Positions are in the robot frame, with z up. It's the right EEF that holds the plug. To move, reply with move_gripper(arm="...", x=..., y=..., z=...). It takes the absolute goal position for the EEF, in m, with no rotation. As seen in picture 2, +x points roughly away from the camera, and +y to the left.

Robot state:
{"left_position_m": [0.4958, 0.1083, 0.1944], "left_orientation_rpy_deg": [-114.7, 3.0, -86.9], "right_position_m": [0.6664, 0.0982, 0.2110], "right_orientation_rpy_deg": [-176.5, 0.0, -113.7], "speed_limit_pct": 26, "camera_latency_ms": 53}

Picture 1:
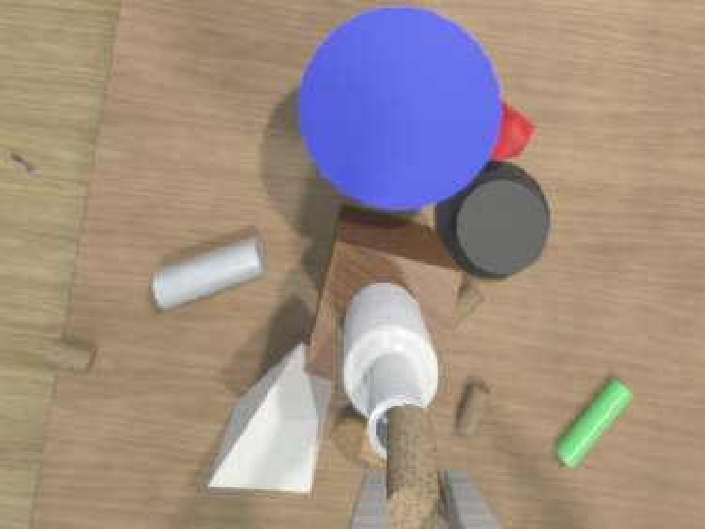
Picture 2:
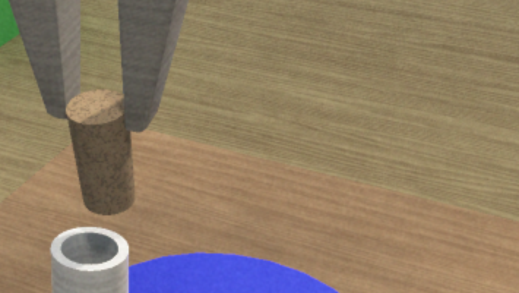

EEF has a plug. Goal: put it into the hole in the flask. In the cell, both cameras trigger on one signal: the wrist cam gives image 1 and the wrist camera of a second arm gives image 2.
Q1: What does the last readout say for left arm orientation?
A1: [-114.7, 3.0, -86.9]
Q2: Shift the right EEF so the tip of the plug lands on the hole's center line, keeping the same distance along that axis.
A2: move_gripper(arm="right", x=0.6605, y=0.1033, z=0.2110)
